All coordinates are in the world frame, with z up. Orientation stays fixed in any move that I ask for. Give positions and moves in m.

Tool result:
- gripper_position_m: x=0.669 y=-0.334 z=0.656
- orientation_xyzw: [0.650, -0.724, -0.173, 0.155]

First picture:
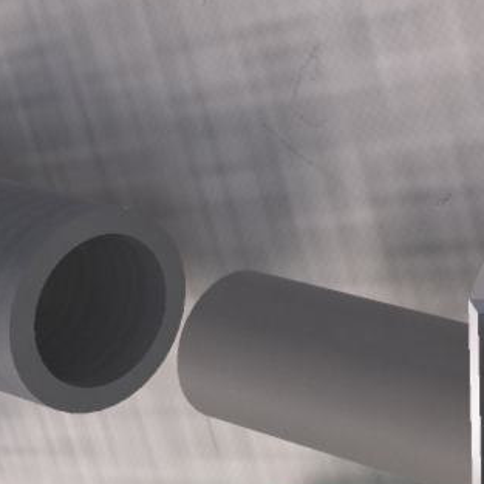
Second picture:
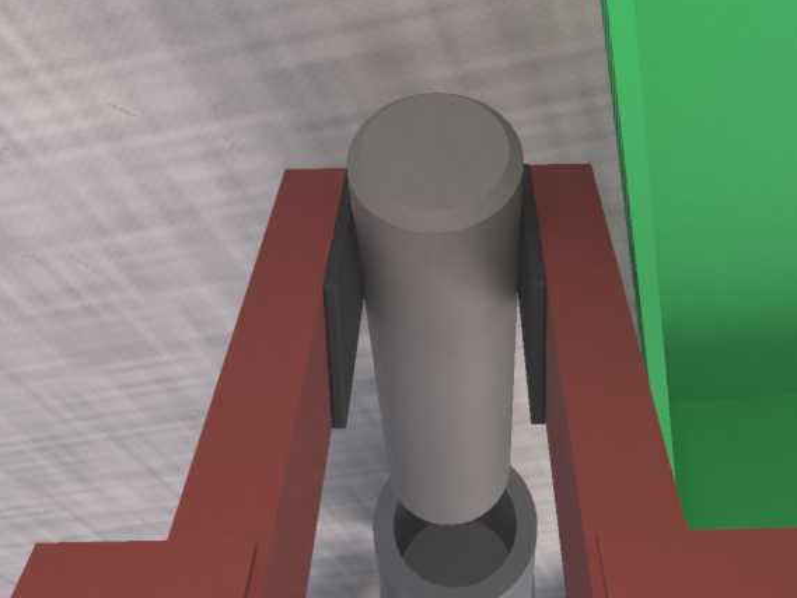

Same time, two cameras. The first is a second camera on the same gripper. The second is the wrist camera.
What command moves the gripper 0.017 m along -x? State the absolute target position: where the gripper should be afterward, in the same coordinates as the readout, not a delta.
x=0.652 y=-0.334 z=0.656
